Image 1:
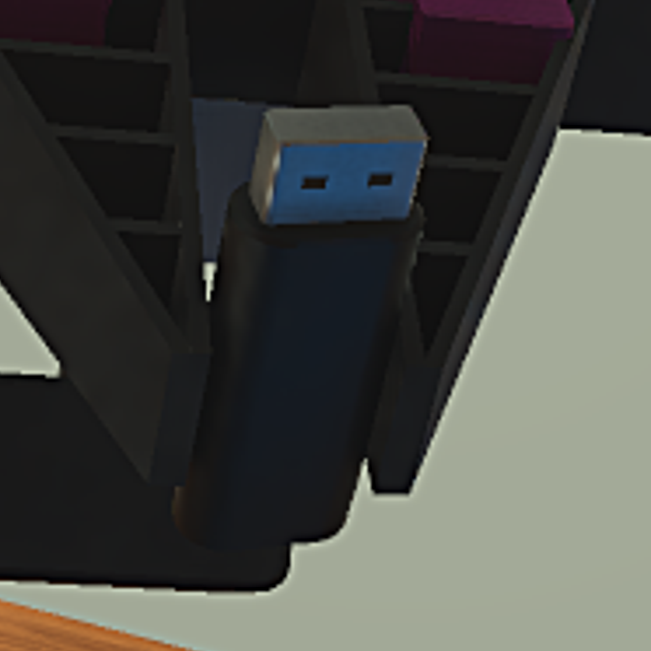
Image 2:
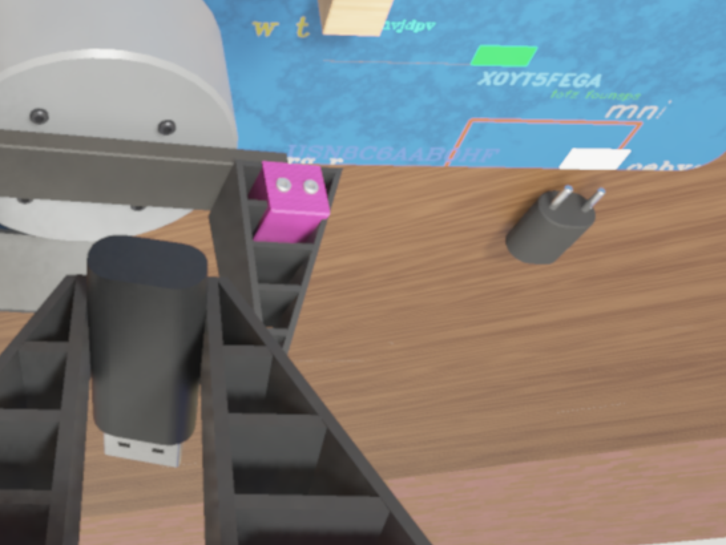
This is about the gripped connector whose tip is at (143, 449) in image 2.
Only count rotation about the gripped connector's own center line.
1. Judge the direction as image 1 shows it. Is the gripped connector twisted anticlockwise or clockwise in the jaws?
anticlockwise
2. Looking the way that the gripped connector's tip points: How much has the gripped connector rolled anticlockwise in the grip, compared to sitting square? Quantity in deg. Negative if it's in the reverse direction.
-11
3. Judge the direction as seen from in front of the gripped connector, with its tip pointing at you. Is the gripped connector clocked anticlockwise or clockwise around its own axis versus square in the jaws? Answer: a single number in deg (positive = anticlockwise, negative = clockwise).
+11
